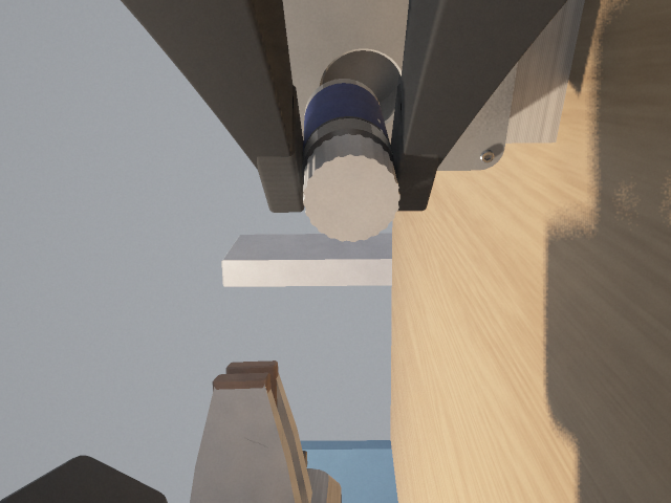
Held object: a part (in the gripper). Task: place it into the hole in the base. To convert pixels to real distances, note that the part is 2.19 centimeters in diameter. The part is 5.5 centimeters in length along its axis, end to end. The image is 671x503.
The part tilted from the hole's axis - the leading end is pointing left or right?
Left

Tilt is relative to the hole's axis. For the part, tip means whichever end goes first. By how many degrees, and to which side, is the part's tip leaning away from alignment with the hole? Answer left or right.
2.2 degrees, left

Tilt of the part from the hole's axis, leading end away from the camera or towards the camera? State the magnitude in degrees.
Away, 5.1°

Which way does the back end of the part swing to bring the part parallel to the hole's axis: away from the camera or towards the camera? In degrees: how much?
Away, 5.1°

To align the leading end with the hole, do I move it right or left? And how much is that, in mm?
Right, 6 mm

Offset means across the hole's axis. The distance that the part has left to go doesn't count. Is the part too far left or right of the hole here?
left

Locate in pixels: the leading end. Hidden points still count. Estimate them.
[342, 114]

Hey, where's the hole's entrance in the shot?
[362, 91]

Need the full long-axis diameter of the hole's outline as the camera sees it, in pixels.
82 px

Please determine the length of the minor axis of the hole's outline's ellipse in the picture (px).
77 px

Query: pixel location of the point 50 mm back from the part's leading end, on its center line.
[350, 189]

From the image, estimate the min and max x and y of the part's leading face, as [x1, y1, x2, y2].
[311, 83, 373, 143]

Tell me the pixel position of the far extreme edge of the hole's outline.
[363, 129]

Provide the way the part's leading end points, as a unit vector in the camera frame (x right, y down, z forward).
[-0.02, -0.52, 0.86]

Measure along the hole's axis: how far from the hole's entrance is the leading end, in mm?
17 mm

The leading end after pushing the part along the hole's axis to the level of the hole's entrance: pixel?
[342, 91]

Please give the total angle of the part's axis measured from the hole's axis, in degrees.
5.6°
